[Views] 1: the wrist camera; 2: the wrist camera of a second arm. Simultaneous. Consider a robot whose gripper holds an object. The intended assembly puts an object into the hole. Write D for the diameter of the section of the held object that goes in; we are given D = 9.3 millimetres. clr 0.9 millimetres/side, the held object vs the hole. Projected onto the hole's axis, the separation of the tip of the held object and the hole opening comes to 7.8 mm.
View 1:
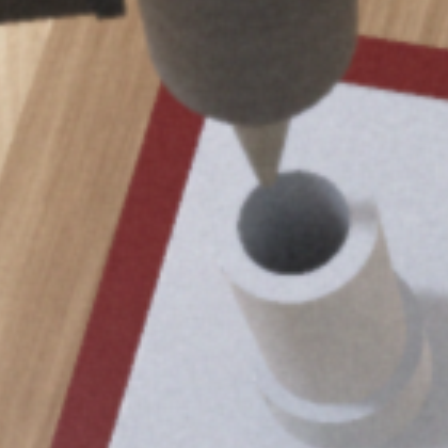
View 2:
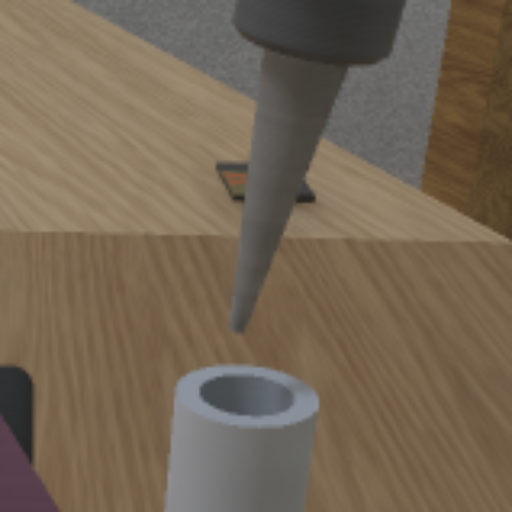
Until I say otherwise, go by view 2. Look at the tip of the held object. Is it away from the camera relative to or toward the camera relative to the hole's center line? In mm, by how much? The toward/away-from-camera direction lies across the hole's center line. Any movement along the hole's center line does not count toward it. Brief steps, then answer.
View 2: tip at (236, 329), hole at (246, 394)
View 1: tip at (266, 177), hole at (293, 222)
Let g be the gap along the axis, d the offset away from view 2's camera, and s the offset to the right in view 2
s ≈ -2.0 mm
In view 2 it looks 7.3 mm out along the axis: 0.9 g + 0.43 d = 7.3
In view 1 it looks -1.0 mm across the axis (right is positive): 0.71 d + 0.71 s = -1.0
Solving: g = 7.8 mm, d = 0.6 mm
Answer: away, 0.6 mm
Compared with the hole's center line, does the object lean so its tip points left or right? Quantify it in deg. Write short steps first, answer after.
Tip at (236, 329)
30 mm back along its center line: (302, 70)
If it were straight, that would be at (265, 65)
The difference has a component of 37.6 px right
At about 9.68 px/mm, that's 37.6 / 9.68 = 3.9 mm
Its top leans asin(3.9 / 30) = 7° that way, so its tip points left
Answer: left, 7°
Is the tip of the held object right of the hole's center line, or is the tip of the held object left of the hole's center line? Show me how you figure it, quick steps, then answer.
Tip at (236, 329), hole at (246, 394)
Gap along the axis ≈ 7.8 mm
Pushed straight in, it lands at (230, 390)
Its miss has a component of 17.1 px left
Scale that way ≈ 8.61 px/mm
Offset = 17.1 / 8.61 = 2.0 mm
Answer: left
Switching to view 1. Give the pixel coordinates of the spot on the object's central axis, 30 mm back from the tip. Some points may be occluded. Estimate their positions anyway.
(253, 46)
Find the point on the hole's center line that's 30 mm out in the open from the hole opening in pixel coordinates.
(245, 85)
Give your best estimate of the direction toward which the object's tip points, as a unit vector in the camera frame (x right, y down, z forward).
[0.09, 0.25, 0.96]
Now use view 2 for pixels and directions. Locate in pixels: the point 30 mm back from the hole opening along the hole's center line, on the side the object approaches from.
(275, 141)
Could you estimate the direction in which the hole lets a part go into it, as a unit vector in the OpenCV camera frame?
[-0.03, 0.88, 0.48]
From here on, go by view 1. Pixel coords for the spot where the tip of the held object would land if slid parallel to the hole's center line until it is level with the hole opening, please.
(278, 209)
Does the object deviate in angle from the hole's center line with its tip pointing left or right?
left
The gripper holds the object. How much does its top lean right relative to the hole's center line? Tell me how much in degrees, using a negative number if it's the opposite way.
5
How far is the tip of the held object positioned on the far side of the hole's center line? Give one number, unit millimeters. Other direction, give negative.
1.8
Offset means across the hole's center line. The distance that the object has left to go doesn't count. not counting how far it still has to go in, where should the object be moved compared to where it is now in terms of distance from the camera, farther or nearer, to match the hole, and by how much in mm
nearer, 1.8 mm
